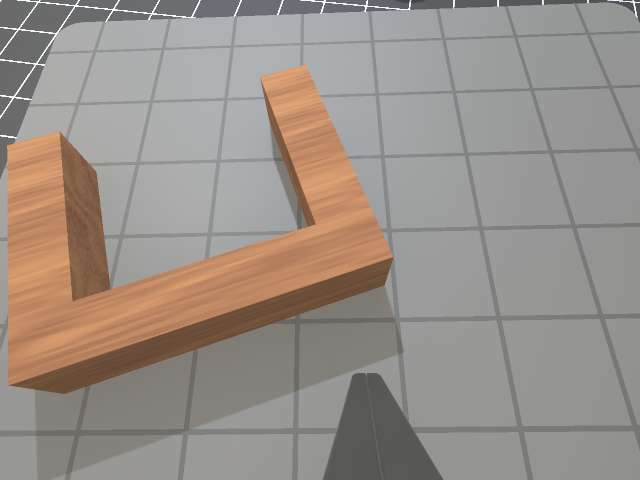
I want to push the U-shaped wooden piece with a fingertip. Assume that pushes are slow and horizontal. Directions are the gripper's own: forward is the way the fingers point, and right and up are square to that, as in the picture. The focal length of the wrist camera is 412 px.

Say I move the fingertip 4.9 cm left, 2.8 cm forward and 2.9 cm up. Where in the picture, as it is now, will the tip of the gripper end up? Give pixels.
(229, 266)

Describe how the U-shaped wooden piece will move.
It slides along with almost no turn.
